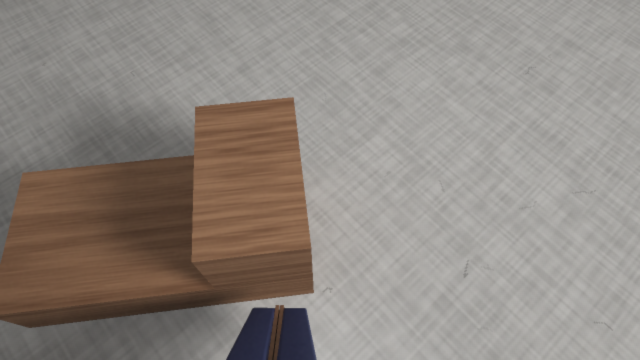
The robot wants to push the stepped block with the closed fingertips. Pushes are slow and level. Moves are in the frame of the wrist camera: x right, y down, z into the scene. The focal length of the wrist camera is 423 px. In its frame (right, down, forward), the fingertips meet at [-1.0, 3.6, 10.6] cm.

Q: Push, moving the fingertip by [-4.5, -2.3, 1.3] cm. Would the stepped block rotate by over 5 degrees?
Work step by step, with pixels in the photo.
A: The push goes from [280, 322] to [126, 224].
In the photo, it goes mostly left.
The center of mass is at [190, 222]. Projected to the push's height, it's at [188, 218].
The push's line passes below the center of mass.
Pushing left, below the center of mass, turns it clockwise.
Answer: Yes.

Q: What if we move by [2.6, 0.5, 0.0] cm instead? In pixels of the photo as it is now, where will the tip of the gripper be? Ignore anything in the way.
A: [385, 343]

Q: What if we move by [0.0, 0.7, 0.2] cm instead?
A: [281, 346]
